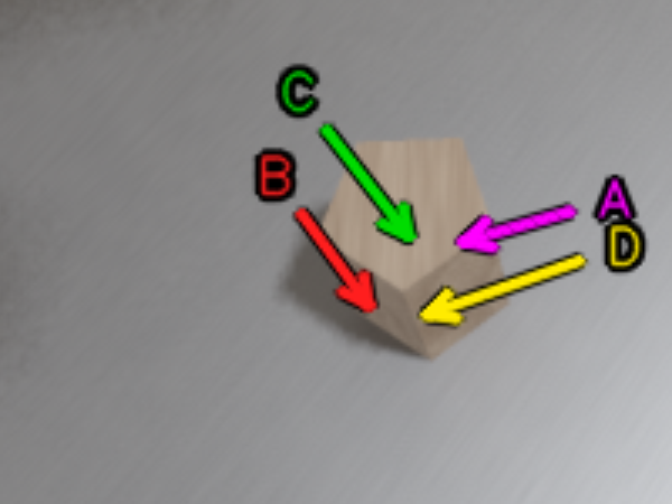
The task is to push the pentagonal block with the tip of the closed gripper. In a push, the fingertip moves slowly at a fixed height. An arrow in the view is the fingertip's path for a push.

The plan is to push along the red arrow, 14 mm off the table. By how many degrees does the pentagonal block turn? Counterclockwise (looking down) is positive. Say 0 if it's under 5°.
35
